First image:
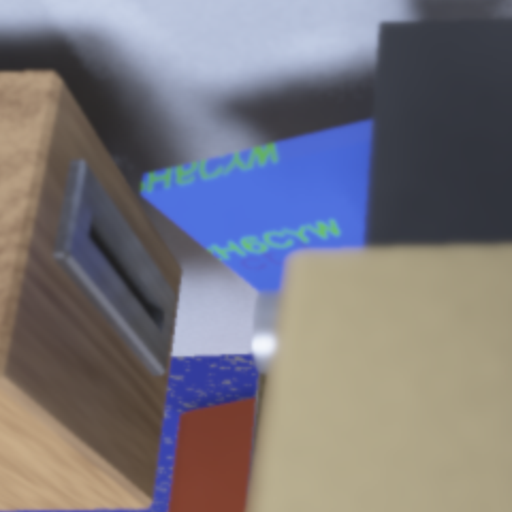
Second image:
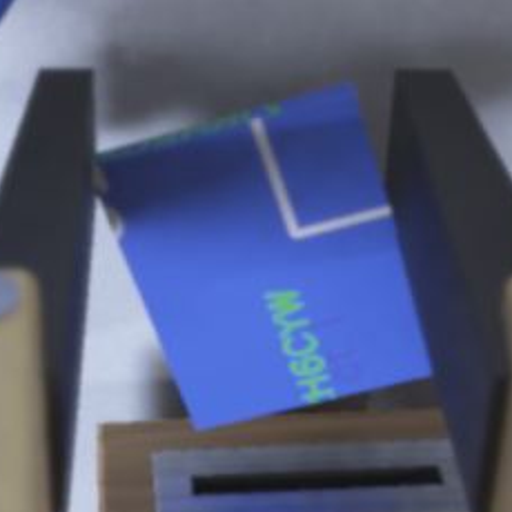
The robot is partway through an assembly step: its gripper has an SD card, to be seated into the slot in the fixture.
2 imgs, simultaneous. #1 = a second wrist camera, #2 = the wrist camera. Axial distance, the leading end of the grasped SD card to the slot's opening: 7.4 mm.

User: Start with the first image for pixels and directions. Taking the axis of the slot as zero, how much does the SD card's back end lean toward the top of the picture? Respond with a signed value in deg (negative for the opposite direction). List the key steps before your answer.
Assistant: Leading end at [210, 243]
10 mm back along its center line: [300, 223]
If it were straight, that would be at [310, 240]
The difference has a component of 17.2 px toward the top of the picture
At about 10.3 px/mm, that's 17.2 / 10.3 = 1.7 mm
Its back end leans asin(1.7 / 10) = 10° that way, so its leading end points toward the bottom of the picture
=> 10

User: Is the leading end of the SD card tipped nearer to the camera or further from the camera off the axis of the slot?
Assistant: further

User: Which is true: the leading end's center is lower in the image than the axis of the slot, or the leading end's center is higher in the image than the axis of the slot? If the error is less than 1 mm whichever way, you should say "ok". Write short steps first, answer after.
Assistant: Leading end at [210, 243], slot at [130, 277]
Gap along the axis ≈ 7.4 mm
Pushed straight in, it lands at [135, 244]
Its miss has a component of 32.8 px toward the top of the picture
Scale that way ≈ 10.25 px/mm
Offset = 32.8 / 10.25 = 3.2 mm
=> higher

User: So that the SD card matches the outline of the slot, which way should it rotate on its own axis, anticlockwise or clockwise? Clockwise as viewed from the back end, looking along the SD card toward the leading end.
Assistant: anticlockwise

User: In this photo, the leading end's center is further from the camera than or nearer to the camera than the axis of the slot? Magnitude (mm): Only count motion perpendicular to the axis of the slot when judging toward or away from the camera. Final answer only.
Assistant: further, 1.6 mm

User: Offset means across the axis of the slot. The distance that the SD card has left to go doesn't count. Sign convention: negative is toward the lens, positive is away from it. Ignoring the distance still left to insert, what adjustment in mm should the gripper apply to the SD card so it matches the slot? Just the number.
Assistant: -1.6
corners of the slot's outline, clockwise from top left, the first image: [92, 211], [164, 311], [162, 333], [88, 236]
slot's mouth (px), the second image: [316, 480]
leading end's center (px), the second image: [316, 395]
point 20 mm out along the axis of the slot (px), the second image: [328, 319]
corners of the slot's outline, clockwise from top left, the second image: [190, 475], [438, 464], [445, 484], [192, 496]
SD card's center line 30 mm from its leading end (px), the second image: [223, 143]
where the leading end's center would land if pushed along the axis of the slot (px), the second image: [312, 451]
